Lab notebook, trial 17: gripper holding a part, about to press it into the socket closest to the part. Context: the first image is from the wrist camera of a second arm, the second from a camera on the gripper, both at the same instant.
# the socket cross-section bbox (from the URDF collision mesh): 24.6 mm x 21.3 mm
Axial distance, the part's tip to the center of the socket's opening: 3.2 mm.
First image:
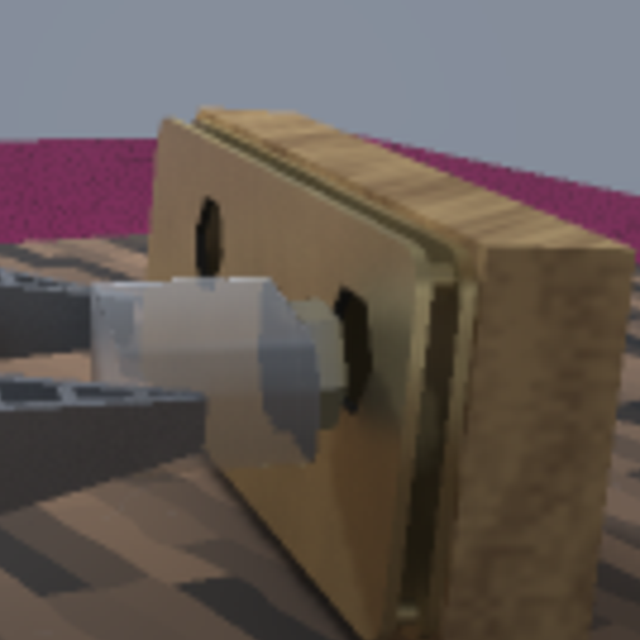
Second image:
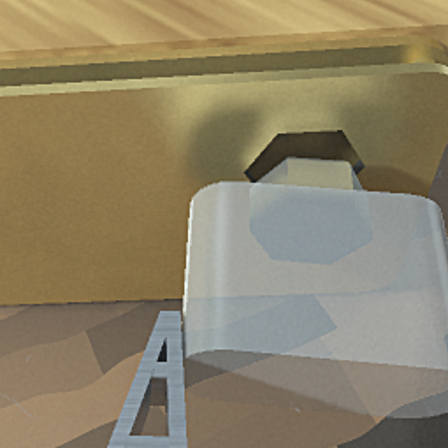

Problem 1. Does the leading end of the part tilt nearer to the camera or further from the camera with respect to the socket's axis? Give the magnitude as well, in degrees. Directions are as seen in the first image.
Nearer, 7°
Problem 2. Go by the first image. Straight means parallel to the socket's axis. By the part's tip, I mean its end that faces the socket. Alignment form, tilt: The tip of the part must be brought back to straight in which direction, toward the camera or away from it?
The tip must be brought back 7° away from the camera.
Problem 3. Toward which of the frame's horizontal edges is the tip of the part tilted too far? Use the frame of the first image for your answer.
Toward the top edge
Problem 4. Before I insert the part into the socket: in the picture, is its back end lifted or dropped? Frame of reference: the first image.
Dropped
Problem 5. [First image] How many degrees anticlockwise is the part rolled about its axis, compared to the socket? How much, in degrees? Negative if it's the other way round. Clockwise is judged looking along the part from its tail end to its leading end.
-4
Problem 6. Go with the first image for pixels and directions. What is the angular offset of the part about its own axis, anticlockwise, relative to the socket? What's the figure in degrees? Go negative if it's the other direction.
-4
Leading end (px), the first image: (331, 363)
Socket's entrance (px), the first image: (347, 349)
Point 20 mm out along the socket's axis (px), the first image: (243, 348)
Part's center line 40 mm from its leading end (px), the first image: (110, 374)
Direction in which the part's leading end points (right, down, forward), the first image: [0.98, -0.02, 0.19]
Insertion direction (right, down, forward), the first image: [0.95, 0.05, 0.30]
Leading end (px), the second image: (308, 189)
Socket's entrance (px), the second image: (304, 169)
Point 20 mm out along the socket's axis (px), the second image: (321, 248)
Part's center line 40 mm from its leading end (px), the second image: (319, 379)
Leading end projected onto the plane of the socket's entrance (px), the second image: (305, 177)
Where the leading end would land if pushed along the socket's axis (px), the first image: (347, 363)
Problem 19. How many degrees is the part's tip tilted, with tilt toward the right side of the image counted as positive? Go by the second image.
7°
